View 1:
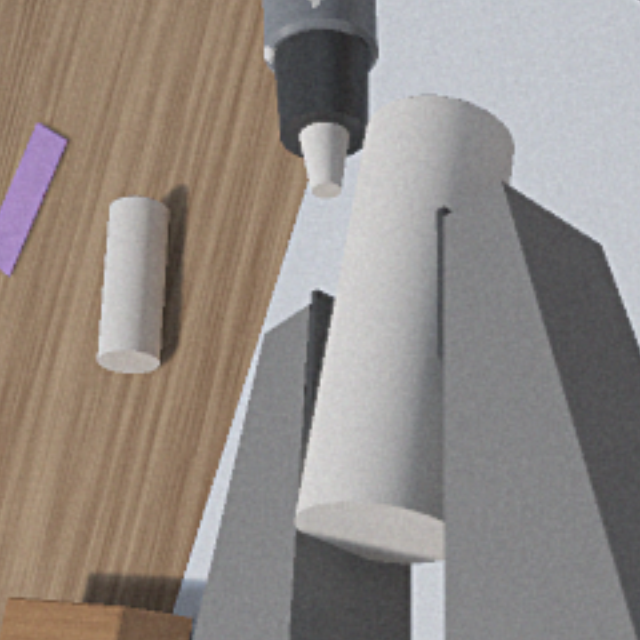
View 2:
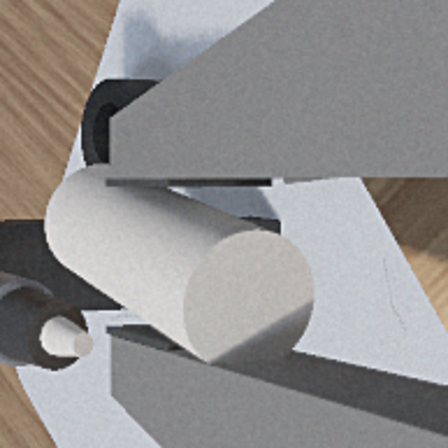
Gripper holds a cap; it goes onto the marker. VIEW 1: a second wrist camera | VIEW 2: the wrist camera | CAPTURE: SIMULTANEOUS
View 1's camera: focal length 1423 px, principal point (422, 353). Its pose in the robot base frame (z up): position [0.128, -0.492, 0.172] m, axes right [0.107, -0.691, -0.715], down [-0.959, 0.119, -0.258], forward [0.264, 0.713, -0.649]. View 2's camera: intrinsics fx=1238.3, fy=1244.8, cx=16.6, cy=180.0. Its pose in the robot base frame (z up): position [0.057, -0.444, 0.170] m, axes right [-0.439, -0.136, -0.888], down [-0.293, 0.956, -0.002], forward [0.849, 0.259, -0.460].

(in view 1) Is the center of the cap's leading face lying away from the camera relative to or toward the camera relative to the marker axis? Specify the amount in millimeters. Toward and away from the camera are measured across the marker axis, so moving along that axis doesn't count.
toward, 11 mm
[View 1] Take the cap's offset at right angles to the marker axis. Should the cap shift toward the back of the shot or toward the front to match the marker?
Toward the back
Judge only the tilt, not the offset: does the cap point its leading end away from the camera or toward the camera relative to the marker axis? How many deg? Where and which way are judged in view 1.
away, 2°
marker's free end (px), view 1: (326, 190)
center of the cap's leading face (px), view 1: (440, 139)
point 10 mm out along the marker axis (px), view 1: (329, 276)
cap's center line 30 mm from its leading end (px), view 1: (396, 426)
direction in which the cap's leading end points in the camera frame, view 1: [0.13, -0.88, 0.45]
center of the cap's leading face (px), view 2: (97, 219)
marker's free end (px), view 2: (83, 344)
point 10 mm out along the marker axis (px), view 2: (125, 359)
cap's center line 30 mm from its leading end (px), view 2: (204, 277)
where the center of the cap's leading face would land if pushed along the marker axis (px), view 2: (89, 218)
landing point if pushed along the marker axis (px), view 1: (439, 121)
